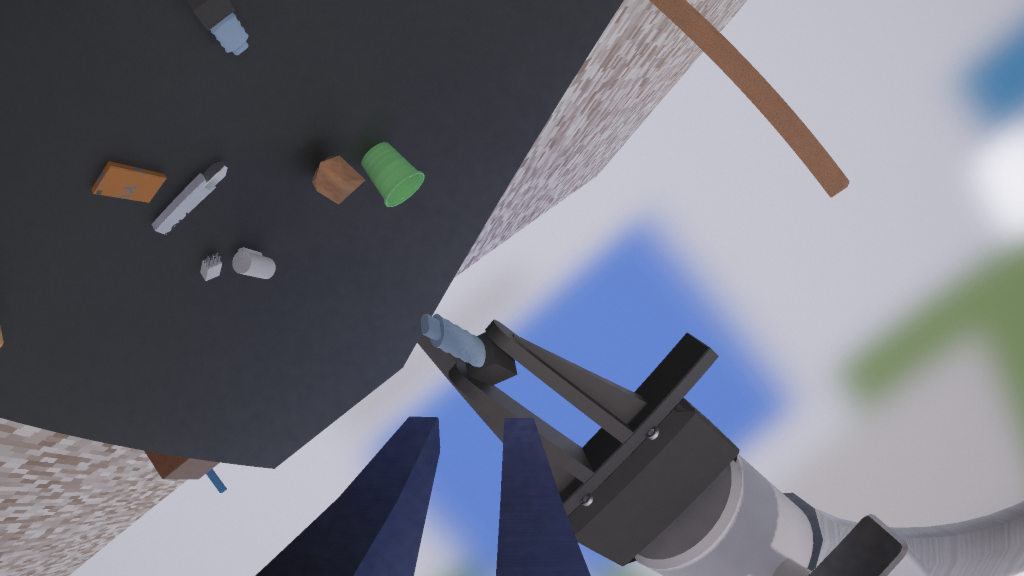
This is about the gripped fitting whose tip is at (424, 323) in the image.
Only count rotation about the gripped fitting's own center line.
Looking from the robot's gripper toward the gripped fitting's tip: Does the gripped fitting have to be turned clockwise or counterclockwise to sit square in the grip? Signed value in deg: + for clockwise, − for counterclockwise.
27

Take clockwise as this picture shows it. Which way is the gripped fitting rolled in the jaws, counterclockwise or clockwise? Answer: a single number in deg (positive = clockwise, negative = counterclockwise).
27

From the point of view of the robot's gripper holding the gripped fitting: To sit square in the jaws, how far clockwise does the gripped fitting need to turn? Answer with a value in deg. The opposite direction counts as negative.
27
